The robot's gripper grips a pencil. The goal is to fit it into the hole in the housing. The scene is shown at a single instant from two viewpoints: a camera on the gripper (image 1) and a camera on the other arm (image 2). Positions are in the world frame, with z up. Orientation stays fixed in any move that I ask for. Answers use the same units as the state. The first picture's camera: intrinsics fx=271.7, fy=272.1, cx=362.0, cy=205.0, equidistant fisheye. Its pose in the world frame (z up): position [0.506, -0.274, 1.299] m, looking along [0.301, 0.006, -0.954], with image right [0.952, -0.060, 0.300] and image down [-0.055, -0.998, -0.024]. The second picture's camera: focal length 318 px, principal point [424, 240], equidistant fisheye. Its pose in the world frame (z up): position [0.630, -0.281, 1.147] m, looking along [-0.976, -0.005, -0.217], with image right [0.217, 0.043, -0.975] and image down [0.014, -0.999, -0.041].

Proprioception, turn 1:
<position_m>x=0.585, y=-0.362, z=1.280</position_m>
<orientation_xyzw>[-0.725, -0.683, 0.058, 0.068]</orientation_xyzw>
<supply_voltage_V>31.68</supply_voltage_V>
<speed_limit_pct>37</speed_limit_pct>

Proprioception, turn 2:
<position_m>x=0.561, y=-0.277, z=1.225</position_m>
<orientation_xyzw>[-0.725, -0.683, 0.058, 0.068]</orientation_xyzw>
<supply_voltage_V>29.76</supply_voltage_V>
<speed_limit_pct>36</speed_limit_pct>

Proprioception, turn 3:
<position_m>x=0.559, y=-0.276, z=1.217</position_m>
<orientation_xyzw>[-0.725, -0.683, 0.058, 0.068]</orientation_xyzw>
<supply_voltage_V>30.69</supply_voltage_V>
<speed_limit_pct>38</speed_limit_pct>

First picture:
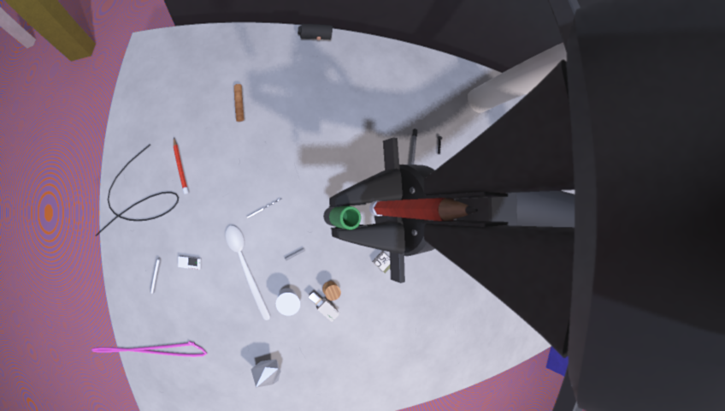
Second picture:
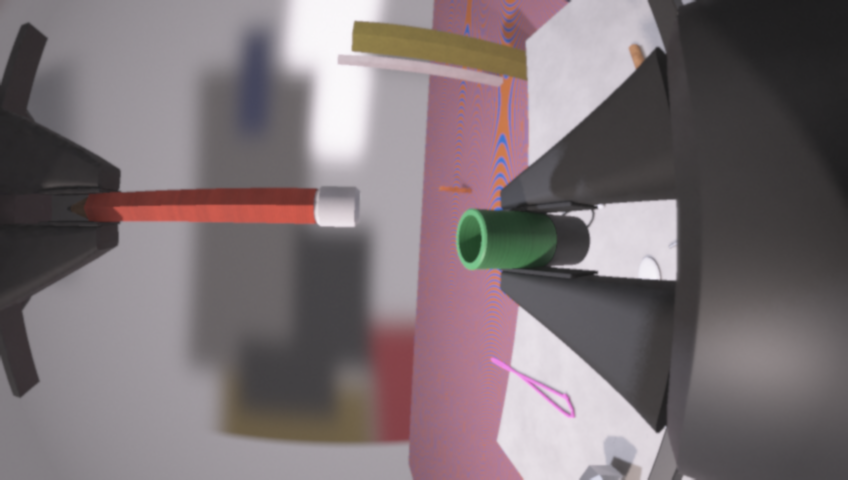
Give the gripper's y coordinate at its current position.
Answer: -0.276 m

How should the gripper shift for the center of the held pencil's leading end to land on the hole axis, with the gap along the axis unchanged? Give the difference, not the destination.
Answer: x=-0.004, y=-0.007, z=0.000

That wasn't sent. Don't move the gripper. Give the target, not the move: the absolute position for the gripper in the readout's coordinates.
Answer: x=0.559, y=-0.276, z=1.217
